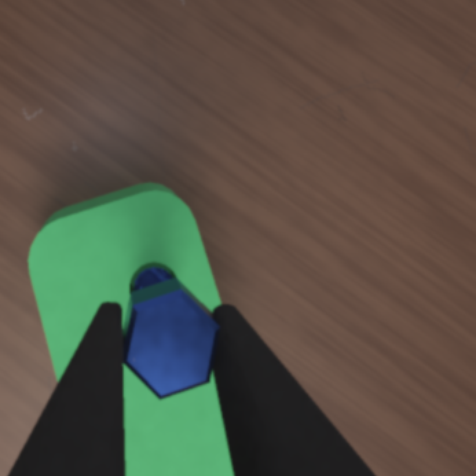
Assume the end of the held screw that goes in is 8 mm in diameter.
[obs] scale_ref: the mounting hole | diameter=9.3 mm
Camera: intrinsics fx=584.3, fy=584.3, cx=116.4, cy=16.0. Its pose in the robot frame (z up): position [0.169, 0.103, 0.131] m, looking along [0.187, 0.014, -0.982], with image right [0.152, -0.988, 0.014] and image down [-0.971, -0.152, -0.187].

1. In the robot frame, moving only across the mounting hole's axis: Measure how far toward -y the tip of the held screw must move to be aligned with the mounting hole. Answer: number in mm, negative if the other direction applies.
-0.1

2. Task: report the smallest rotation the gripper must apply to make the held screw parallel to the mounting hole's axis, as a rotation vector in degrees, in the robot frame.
[0, 0, 0]

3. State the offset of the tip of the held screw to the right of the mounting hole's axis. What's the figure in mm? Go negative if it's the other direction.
0.1

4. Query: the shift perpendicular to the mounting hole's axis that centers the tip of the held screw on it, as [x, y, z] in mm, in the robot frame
[0.0, 0.1, 0.0]

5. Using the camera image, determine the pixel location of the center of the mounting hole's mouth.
(154, 289)

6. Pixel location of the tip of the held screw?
(155, 289)

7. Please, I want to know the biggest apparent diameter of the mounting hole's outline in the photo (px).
54

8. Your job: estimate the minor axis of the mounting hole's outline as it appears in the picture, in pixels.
50

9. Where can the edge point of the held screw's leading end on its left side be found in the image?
(134, 289)

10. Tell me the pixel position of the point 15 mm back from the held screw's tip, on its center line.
(162, 315)

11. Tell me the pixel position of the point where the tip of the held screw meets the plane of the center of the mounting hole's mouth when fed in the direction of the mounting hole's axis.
(154, 288)
